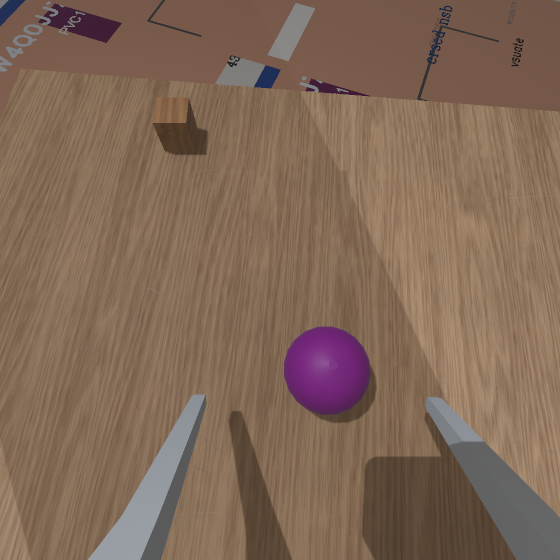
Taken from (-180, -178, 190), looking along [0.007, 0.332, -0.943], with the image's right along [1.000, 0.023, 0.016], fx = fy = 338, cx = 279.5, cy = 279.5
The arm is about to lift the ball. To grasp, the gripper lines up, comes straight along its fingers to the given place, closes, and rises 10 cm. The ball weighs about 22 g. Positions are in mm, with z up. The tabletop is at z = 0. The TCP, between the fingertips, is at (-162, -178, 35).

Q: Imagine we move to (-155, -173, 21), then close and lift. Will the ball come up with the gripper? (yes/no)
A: yes
